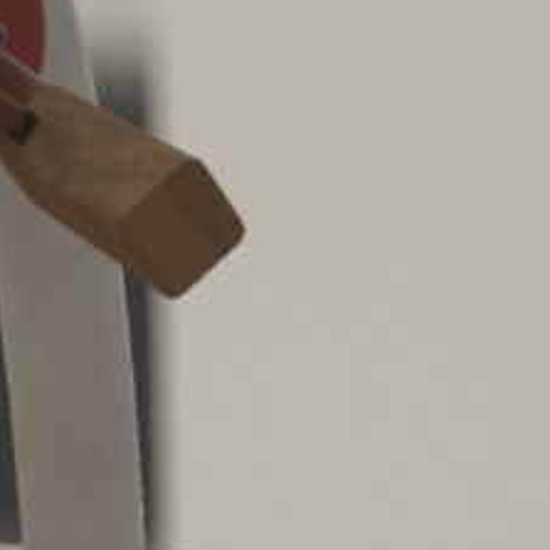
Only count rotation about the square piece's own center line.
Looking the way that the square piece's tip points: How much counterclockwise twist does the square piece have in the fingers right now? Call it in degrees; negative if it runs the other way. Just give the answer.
18.7
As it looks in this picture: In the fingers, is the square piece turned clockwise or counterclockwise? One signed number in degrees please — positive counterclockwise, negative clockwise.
-18.7
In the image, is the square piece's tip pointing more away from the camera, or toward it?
Toward
